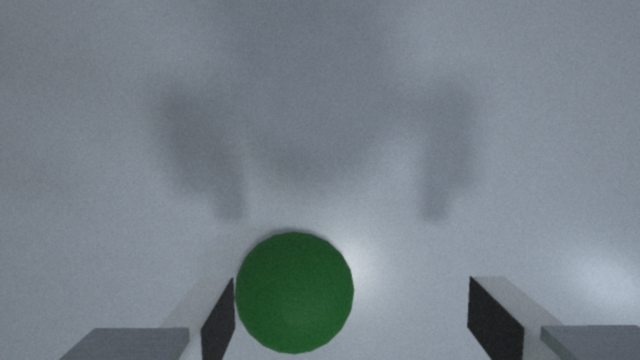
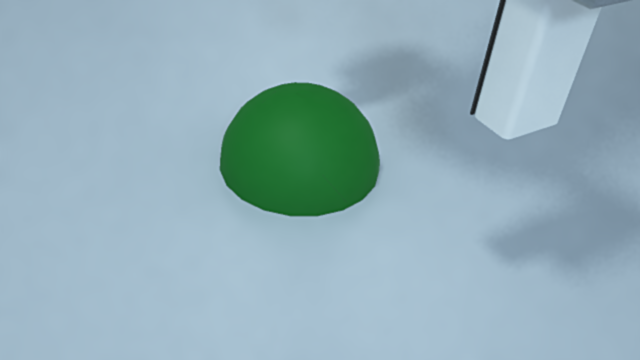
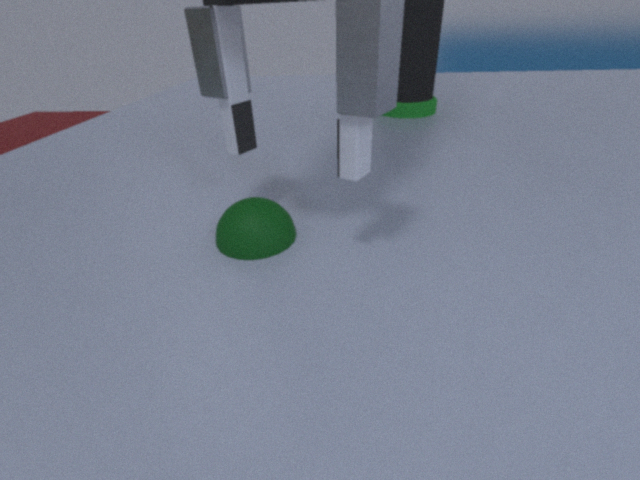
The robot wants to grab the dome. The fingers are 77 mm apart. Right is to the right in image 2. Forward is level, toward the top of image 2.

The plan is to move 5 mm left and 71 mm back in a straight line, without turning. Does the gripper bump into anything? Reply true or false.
false
